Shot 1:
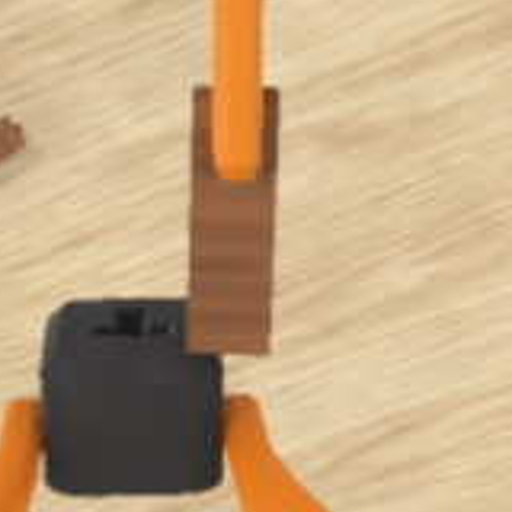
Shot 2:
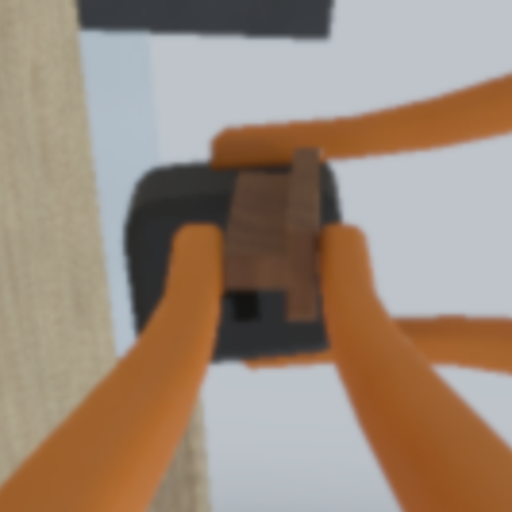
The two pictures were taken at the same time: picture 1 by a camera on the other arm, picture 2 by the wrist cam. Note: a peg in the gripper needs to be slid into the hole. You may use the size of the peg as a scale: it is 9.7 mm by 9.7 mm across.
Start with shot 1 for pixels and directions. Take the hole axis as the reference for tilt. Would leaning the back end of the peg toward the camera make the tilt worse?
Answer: No

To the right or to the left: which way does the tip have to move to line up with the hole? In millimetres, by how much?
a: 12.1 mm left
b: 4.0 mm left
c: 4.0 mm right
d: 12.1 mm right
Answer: a

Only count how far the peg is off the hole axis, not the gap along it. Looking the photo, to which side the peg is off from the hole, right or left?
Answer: Right

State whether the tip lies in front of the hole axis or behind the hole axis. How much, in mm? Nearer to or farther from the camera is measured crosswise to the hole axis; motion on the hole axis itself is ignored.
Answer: 8.5 mm in front

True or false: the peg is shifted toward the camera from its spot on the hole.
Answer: True

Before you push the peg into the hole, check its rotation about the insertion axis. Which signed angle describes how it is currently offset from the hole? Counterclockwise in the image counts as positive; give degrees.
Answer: -6°

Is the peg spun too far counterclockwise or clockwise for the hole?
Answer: Clockwise
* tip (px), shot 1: (229, 342)
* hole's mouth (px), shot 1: (130, 321)
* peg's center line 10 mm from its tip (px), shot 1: (231, 262)
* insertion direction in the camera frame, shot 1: [0.02, 0.95, 0.30]
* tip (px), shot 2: (279, 186)
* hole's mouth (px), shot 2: (216, 285)
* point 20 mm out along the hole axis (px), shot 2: (210, 353)
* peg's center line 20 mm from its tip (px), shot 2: (273, 239)
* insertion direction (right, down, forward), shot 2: [-0.01, -0.22, 0.97]
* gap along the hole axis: 0.4 mm
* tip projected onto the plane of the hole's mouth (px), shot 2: (279, 185)
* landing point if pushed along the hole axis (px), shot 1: (229, 345)

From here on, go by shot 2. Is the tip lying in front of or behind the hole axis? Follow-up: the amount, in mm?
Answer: 12.9 mm in front

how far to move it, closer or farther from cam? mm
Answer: farther, 12.9 mm
